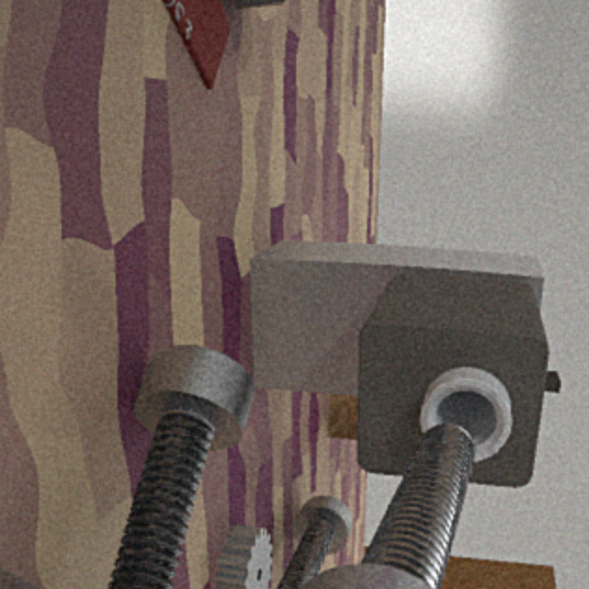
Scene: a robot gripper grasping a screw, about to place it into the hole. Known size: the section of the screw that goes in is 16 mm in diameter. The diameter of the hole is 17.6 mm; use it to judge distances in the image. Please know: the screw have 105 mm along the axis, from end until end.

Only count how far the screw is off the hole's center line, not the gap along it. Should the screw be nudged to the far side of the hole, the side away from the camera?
No

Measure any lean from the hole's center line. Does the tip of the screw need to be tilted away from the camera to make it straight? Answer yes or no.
no

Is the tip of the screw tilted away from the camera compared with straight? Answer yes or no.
yes

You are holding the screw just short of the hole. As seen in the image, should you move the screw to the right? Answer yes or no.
Yes

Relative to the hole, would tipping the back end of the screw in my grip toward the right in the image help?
Yes
